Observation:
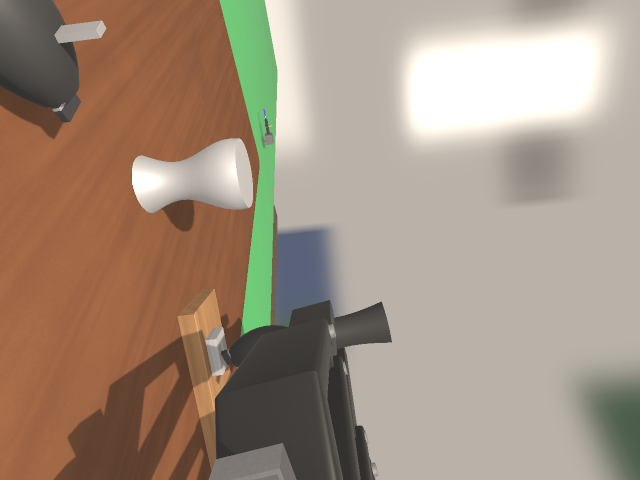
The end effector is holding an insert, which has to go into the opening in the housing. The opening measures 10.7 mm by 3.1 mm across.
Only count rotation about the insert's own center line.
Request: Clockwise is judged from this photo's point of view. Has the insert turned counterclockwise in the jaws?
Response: Yes
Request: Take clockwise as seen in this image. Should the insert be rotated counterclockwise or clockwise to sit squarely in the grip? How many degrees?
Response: Clockwise, 21 degrees
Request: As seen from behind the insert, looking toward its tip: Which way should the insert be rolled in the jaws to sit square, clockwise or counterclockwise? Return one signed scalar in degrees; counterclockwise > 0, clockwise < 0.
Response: -21
